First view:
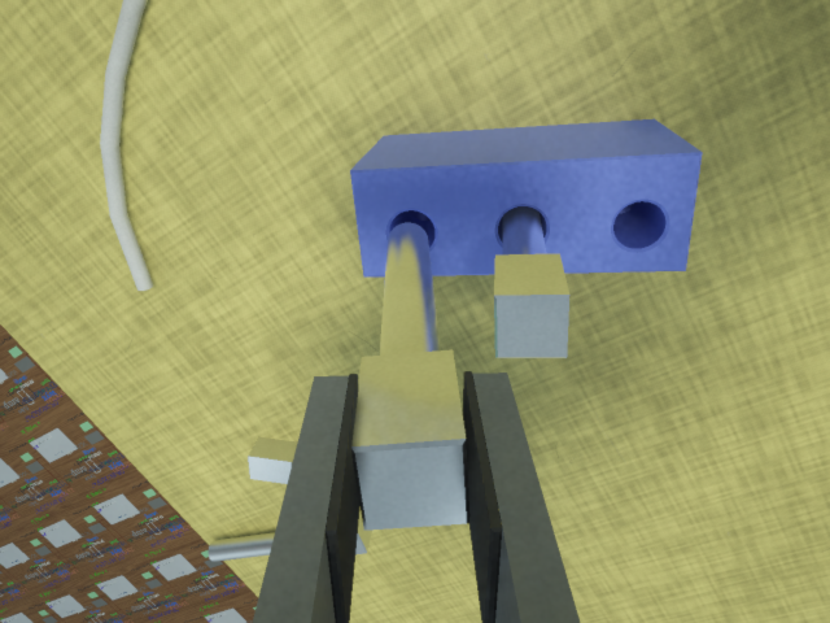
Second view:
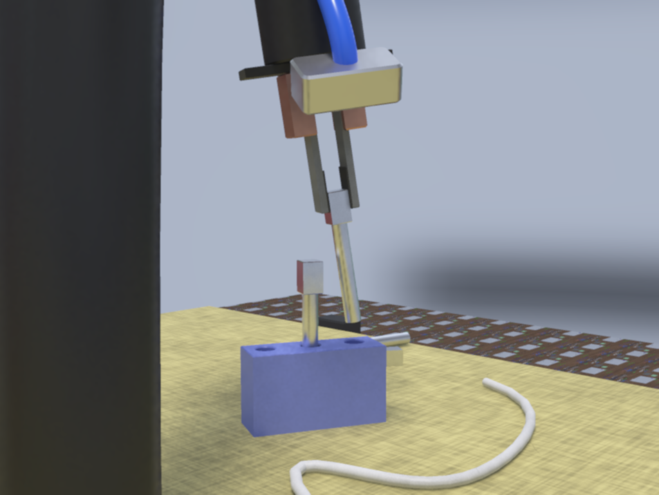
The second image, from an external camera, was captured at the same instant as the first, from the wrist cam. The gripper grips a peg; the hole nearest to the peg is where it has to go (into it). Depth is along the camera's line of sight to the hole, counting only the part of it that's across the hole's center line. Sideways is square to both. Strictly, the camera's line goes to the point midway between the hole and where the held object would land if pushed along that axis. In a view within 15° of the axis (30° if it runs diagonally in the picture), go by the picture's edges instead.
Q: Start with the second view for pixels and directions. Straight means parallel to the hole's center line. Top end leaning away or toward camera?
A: toward
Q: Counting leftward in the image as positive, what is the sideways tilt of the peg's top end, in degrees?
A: 8°
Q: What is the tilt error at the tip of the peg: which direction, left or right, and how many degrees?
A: Right, 8°
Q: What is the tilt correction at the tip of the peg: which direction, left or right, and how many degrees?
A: Left, 8°
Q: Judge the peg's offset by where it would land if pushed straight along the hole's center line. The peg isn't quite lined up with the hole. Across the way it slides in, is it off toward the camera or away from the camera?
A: toward
